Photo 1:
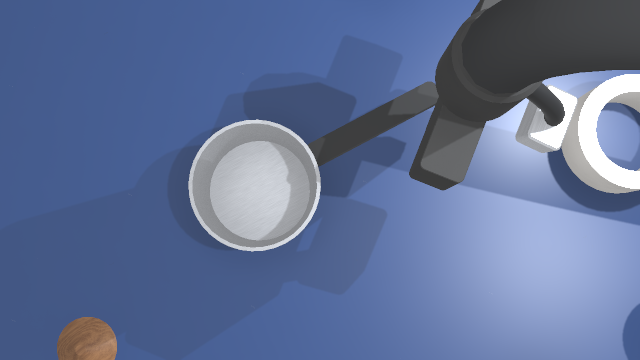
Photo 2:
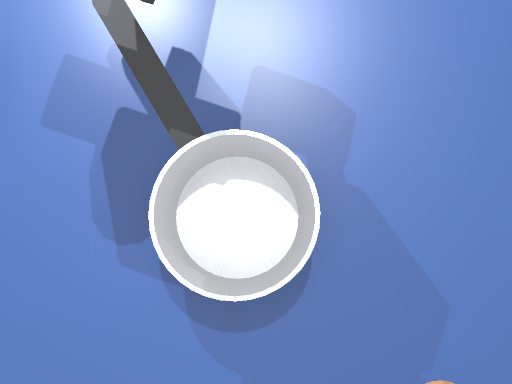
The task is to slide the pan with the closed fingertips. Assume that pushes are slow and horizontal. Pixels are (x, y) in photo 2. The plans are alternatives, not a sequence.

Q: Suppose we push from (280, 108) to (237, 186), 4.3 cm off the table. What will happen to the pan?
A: It slides along with almost no turn.

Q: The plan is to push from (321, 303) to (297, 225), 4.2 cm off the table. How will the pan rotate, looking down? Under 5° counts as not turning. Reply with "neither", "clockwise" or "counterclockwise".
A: counterclockwise

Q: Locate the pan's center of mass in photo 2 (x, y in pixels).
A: (229, 205)

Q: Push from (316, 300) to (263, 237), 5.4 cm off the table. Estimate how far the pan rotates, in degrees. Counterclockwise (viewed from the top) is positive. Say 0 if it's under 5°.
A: 0

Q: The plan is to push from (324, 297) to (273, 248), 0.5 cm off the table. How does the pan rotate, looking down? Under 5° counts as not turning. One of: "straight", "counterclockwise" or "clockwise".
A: straight

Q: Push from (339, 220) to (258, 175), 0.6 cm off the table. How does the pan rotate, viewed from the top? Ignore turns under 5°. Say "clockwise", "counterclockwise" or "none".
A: counterclockwise
